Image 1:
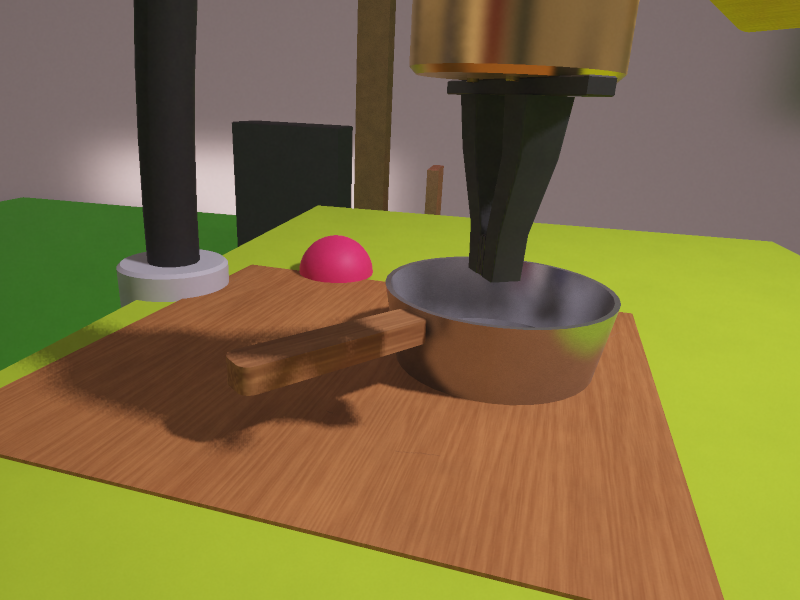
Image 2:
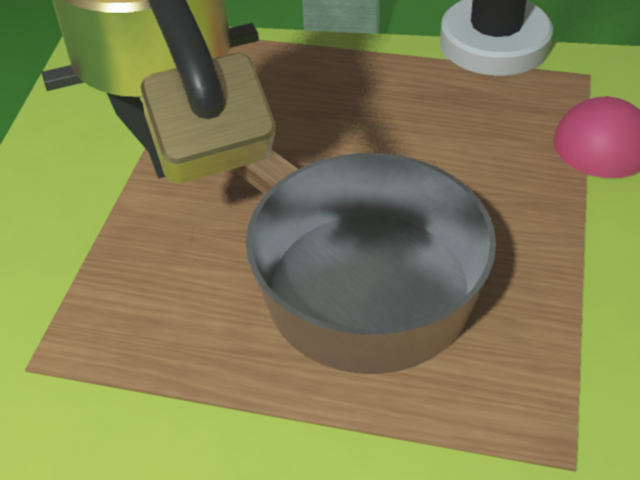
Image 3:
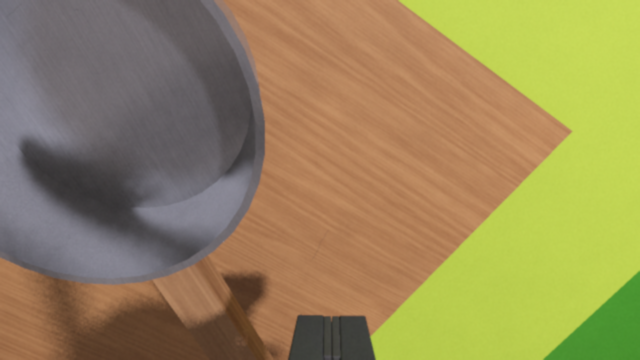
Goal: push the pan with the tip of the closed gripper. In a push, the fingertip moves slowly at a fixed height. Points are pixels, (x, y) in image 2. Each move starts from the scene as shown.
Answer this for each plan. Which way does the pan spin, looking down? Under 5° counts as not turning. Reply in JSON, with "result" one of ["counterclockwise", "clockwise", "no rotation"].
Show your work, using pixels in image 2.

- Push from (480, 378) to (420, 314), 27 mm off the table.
Center of mass: (361, 264)
Looking along the push, its line passes 2 mm right of the center of mass.
That leaves almost no lever to turn it.
Answer: {"result": "no rotation"}

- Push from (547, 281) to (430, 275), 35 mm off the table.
Center of mass: (361, 264)
Looking along the push, its line passes 22 mm left of the center of mass.
Pushing on the left turns it clockwise.
Answer: {"result": "clockwise"}
